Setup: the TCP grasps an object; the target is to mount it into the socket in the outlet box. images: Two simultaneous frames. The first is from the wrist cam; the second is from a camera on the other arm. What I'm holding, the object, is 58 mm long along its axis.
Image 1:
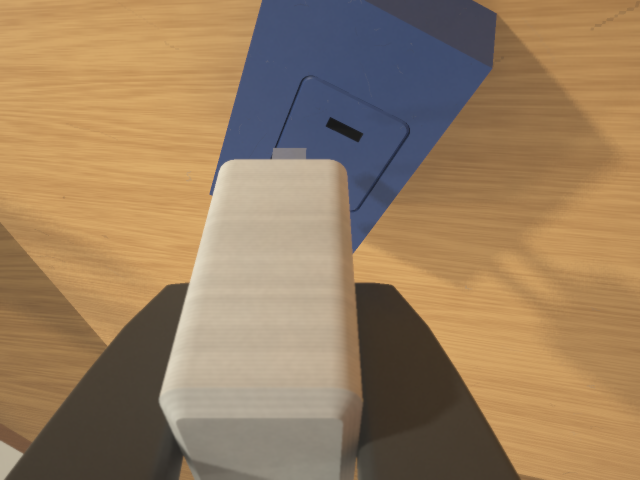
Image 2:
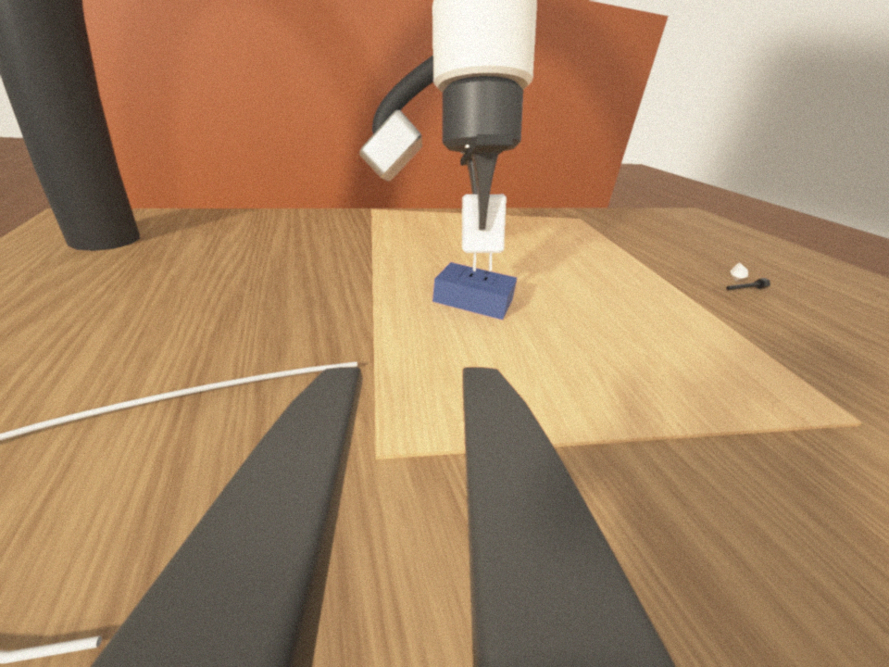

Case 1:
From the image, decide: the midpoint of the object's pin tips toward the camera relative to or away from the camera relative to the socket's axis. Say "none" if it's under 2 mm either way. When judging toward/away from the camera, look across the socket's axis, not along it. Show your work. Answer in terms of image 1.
Image 1: tip at (291, 177), socket at (332, 151)
Image 2: tip at (482, 270), socket at (478, 276)
Let g be the gap along the axis, d the offset away from image 1's camera, and s the offset to the right in image 1
s ≈ -5.6 mm
In image 1 it looks 7.8 mm out along the axis: 0.65 g + 0.76 d + 0.03 s = 7.8
In image 2 it looks 5.3 mm out along the axis: 0.91 g - 0.08 d + 0.41 s = 5.3
Solving: g = 8.6 mm, d = 3.1 mm
Final answer: away
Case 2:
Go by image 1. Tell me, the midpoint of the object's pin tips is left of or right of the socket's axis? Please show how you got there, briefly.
Tip at (291, 177), socket at (332, 151)
Gap along the axis ≈ 8.6 mm
Pushed straight in, it lands at (303, 151)
Its miss has a component of 26.8 px left
Scale that way ≈ 4.77 px/mm
Offset = 26.8 / 4.77 = 5.6 mm
Final answer: left
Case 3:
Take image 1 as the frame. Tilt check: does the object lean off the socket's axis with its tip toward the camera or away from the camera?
away
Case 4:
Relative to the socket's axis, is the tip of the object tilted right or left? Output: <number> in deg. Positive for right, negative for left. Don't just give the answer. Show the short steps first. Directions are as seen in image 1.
Tip at (291, 177)
50 mm back along its center line: (273, 411)
If it were straight, that would be at (179, 413)
The difference has a component of 83.6 px right
At about 7.65 px/mm, that's 83.6 / 7.65 = 10.9 mm
Its rear end leans asin(10.9 / 50) = 13° that way, so its tip points left
Final answer: -13
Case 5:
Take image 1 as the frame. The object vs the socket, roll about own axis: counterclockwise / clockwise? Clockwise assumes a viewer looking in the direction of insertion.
counterclockwise
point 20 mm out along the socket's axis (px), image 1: (305, 218)
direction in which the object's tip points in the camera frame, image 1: [0.00, -0.69, 0.73]
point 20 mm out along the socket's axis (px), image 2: (481, 254)
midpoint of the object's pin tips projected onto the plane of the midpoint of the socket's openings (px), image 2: (480, 280)
